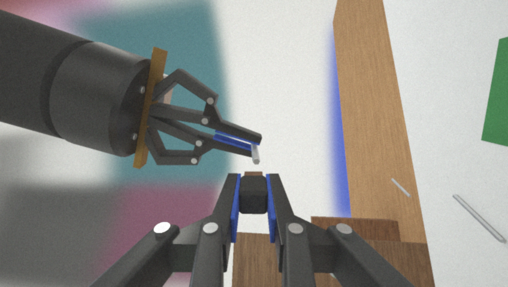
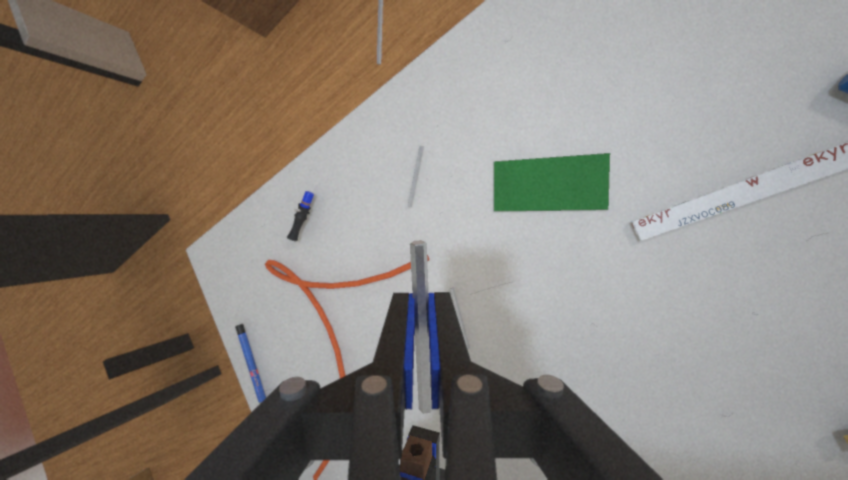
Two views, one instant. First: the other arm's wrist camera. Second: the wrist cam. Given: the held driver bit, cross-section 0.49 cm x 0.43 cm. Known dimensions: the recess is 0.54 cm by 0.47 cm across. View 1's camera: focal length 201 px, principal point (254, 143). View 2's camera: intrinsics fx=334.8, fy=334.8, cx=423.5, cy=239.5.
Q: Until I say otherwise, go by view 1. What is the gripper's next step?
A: Swing the held driver bit's rear end 2° to the right and 2° nearer to the camera, pivoting on its tip. Twist it 4° anticlockwise, as seen from its rear end. Shift the held driver bit 1.8 mm to the left and 2.8 mm further from the camera. Then guide it straight in.
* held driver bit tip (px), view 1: (256, 161)
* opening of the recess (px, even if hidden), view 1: (253, 178)
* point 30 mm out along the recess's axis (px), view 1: (253, 157)
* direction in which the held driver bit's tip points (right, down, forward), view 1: [0.04, 0.28, -0.96]
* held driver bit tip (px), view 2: (425, 409)
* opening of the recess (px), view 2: (416, 448)
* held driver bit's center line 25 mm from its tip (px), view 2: (423, 346)
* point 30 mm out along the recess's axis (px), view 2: (416, 376)
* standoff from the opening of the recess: 16.4 mm
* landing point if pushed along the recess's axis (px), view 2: (425, 446)
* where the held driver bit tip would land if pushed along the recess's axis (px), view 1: (256, 173)
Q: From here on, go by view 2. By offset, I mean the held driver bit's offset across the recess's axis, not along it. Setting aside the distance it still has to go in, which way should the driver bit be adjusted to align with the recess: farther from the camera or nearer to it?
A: Nearer
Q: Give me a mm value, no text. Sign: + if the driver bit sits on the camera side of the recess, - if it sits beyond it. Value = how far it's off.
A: -0.8
